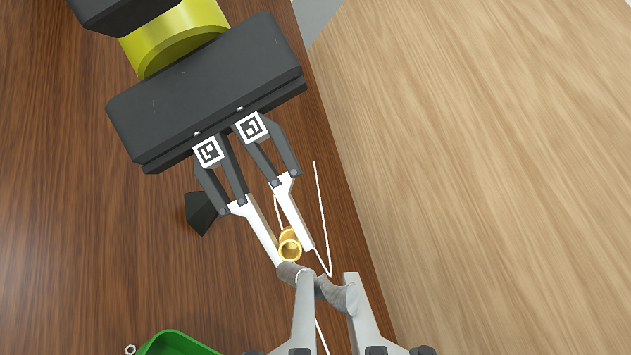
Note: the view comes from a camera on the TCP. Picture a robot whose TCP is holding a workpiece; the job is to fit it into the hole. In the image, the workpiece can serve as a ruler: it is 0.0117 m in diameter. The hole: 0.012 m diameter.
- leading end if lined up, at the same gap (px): [288, 263]
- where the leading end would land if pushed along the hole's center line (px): [287, 258]
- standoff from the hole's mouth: 23.3 mm
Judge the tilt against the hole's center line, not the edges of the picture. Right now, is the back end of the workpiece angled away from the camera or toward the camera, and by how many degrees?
Toward the camera, 17 degrees
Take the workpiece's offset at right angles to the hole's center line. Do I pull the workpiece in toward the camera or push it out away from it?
Pull it in toward the camera, 5.1 mm.
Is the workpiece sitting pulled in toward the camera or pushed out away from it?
Pushed out away from the camera, 5.1 mm.
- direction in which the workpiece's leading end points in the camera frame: [-0.32, 0.13, 0.94]
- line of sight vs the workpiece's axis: 16 degrees
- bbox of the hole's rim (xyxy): [281, 242, 298, 260]
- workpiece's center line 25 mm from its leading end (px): [296, 275]
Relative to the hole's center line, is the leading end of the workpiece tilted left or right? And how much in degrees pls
16 degrees left
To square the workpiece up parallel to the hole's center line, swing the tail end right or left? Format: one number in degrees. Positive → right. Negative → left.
-16
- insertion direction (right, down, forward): [-0.01, -0.10, 0.99]
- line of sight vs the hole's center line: 18 degrees
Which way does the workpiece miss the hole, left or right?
left
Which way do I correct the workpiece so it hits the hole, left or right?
right
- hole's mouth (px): [289, 251]
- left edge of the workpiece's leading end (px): [277, 269]
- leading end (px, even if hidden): [285, 270]
